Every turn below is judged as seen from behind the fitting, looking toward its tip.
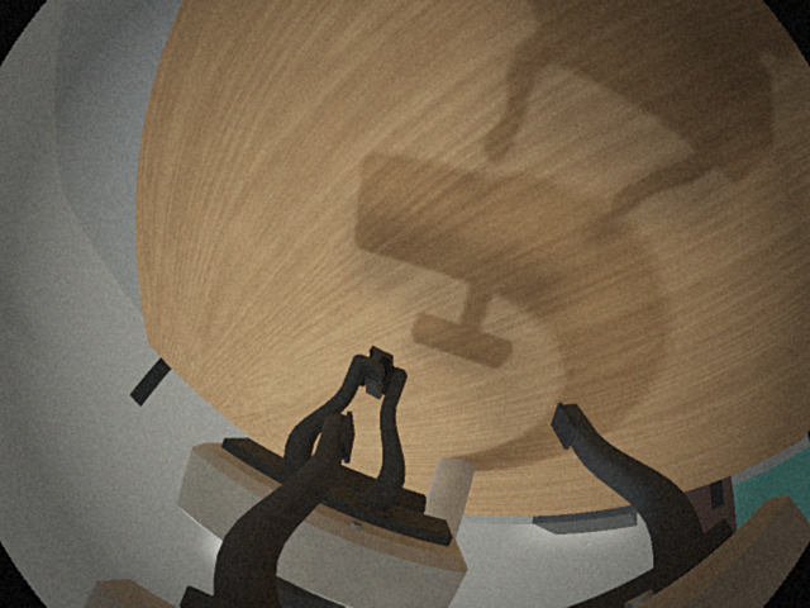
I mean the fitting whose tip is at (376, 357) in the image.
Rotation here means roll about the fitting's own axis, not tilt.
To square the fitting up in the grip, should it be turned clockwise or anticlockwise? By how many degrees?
9° clockwise
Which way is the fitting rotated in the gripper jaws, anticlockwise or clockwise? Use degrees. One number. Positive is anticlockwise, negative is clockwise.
9
